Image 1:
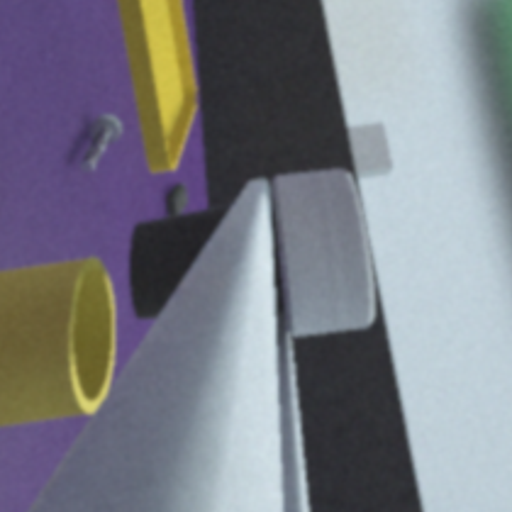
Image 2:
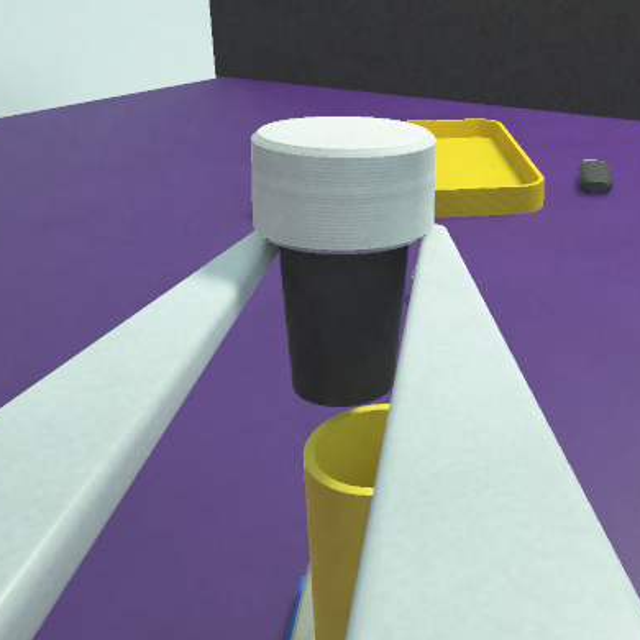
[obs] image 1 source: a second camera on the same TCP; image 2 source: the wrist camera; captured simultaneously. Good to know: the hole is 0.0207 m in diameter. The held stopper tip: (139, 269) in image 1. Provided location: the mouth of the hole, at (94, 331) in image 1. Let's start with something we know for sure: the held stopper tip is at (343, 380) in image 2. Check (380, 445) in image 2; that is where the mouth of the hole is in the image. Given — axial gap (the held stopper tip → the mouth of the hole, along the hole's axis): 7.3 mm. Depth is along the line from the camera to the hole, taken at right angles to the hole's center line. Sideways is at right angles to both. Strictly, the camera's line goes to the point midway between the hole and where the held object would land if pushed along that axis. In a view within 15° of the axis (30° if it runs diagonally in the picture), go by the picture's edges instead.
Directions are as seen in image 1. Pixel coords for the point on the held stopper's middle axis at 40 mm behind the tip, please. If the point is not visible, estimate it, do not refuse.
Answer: (348, 244)
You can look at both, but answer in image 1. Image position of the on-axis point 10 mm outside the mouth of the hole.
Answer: (150, 322)
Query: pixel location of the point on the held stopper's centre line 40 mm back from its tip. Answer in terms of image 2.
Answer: (345, 143)
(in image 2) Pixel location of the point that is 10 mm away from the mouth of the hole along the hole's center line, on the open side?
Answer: (378, 389)
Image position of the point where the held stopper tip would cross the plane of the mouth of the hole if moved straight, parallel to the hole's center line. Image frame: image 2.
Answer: (345, 419)
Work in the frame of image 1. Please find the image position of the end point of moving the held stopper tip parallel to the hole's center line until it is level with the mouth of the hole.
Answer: (100, 275)
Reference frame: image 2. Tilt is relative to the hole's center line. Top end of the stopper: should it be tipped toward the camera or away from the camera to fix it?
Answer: toward
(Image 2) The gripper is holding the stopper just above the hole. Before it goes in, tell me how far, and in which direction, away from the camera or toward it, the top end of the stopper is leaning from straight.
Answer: 2 degrees, away from the camera
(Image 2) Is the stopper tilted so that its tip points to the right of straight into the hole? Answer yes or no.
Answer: no
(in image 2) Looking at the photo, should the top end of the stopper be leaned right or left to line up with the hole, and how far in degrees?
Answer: Left, 3°
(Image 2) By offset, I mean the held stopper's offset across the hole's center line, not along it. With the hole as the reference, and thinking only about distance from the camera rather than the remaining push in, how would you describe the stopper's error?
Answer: Further from the camera than the target
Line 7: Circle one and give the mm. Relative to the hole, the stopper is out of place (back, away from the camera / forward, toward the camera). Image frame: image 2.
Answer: Back, away from the camera, 8.1 mm
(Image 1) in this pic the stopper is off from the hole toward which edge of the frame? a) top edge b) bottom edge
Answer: a
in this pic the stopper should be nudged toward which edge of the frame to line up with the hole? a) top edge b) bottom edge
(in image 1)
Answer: b
